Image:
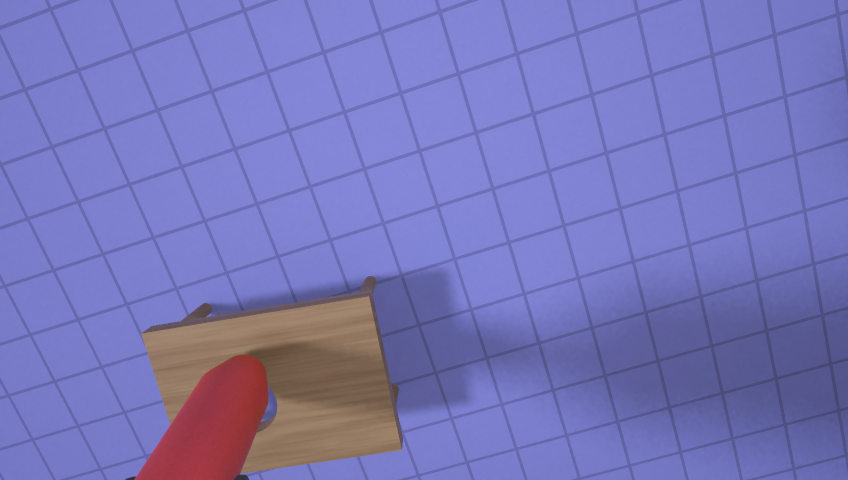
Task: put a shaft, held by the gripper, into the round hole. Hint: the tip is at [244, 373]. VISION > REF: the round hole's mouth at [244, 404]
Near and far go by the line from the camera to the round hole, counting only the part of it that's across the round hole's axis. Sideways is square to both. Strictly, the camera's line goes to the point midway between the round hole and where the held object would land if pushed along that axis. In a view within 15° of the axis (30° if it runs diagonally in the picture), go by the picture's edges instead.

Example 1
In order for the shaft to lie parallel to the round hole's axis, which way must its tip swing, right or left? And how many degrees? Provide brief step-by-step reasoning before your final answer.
Tip at [244, 373]
30 mm back along its center line: [215, 429]
If it were straight, that would be at [206, 422]
The difference has a component of 10.8 px right
At about 3.53 px/mm, that's 10.8 / 3.53 = 3.1 mm
Its back end leans asin(3.1 / 30) = 6° that way, so its tip points left
Answer: 6 degrees right
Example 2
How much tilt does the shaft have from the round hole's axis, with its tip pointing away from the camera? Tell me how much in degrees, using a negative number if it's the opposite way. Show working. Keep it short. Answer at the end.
Tip at [244, 373]
30 mm back along its center line: [215, 429]
If it were straight, that would be at [206, 422]
The difference has a component of 1.4 px away from the camera
At about 3.07 px/mm, that's 1.4 / 3.07 = 0.5 mm
Its back end leans asin(0.5 / 30) = 1° that way, so its tip points toward the camera
Answer: -1
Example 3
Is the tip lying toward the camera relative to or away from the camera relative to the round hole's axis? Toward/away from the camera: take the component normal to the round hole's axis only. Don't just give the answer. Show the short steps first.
Tip at [244, 373], round hole at [244, 404]
Gap along the axis ≈ 4.7 mm
Pushed straight in, it lands at [249, 367]
Its miss has a component of 34.1 px toward the camera
Scale that way ≈ 2.55 px/mm
Offset = 34.1 / 2.55 = 13.4 mm
Answer: toward
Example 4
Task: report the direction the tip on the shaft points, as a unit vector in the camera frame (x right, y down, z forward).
[-0.06, -0.30, 0.95]
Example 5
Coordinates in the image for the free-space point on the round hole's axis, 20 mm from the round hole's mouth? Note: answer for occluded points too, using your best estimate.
[222, 437]
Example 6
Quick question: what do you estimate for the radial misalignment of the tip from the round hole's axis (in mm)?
14.9
